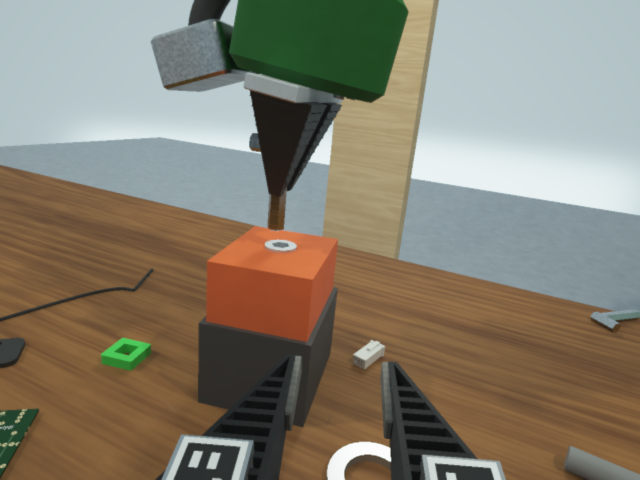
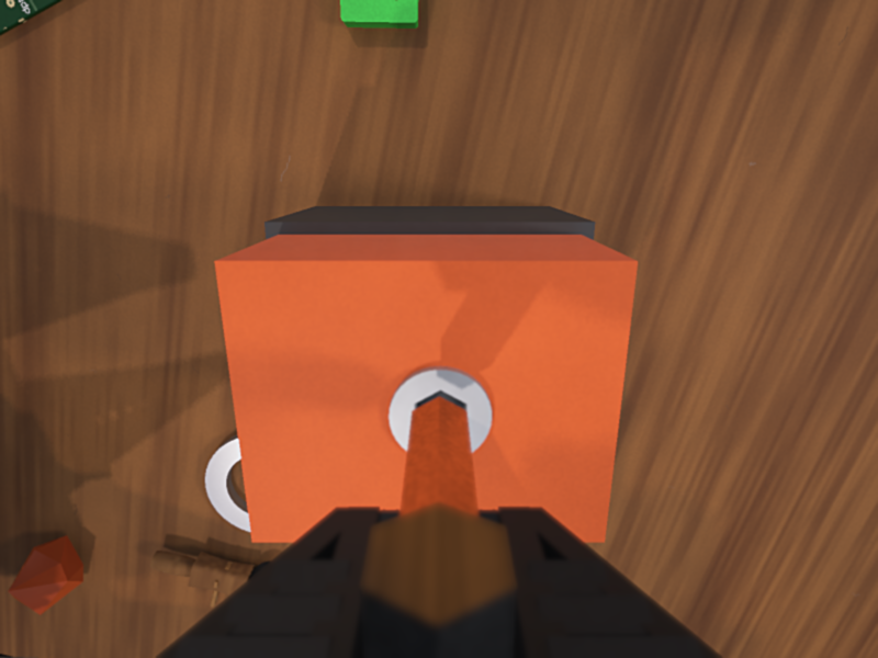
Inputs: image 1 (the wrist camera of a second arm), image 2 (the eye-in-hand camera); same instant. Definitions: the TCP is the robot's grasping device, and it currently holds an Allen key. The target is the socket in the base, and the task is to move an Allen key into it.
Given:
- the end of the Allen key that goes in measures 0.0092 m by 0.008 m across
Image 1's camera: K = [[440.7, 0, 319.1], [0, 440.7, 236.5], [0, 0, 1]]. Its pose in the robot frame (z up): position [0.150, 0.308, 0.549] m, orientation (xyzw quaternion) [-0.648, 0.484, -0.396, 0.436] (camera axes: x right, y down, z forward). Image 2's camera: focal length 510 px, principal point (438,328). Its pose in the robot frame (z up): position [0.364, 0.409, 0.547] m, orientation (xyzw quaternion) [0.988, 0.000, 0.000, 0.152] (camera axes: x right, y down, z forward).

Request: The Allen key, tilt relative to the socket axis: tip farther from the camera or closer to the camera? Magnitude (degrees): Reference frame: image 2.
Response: 0 degrees
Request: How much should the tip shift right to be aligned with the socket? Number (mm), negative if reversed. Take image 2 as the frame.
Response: 0.2
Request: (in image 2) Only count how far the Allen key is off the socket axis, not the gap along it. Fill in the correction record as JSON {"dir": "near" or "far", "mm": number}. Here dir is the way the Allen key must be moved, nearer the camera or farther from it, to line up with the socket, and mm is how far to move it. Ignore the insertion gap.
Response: {"dir": "far", "mm": 3.4}
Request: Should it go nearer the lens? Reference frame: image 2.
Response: No
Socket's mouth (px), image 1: (280,244)
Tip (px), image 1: (275,229)
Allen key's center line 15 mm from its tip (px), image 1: (277,201)
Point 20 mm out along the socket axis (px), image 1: (283,208)
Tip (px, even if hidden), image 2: (439,423)
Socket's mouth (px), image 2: (440,417)
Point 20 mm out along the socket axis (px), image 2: (440,491)
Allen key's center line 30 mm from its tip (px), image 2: (439,583)
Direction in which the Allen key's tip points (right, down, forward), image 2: [0.00, -0.30, 0.95]
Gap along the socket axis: 8.4 mm
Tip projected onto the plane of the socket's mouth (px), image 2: (439,398)
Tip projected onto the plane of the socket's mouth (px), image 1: (274,243)
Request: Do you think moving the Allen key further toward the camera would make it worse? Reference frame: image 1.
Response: No
